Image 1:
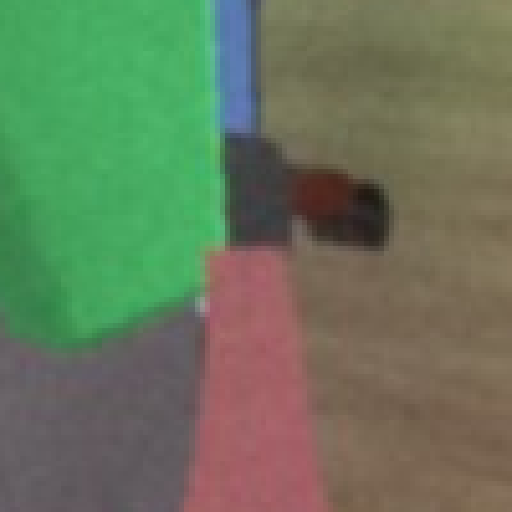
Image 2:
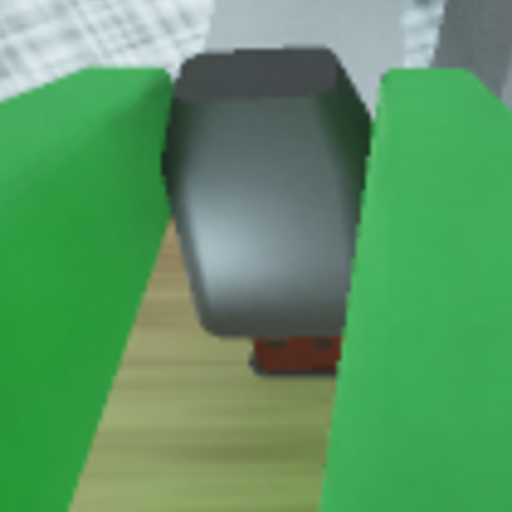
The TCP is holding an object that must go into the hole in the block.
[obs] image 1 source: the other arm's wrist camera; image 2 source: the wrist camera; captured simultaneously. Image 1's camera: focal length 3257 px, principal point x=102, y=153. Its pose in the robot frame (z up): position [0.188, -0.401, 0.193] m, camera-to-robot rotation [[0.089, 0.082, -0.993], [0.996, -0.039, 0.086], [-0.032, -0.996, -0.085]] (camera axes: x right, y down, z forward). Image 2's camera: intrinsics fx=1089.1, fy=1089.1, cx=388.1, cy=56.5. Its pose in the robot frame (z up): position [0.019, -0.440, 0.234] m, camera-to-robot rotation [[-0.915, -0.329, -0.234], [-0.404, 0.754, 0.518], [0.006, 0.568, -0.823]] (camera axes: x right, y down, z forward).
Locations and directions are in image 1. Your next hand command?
Swing the object's rear end 3.8° away from the camera, pivoting on its tip. Shift the object 2 mm down in the image. Then guide it straight in.
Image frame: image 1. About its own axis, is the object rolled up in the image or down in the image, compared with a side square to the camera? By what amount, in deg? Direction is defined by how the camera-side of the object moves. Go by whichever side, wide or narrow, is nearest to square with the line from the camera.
8.9° down
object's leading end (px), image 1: x=316, y=186
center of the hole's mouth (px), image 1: x=346, y=213
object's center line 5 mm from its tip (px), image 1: x=248, y=194
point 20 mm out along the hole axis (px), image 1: x=53, y=240
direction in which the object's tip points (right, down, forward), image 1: [0.84, -0.08, 0.54]
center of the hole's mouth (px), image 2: x=307, y=358
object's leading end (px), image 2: x=306, y=359
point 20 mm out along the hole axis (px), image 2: x=294, y=181
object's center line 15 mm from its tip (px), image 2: x=282, y=226
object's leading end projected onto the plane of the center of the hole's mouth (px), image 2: x=307, y=375
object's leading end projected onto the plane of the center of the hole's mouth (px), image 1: x=344, y=184
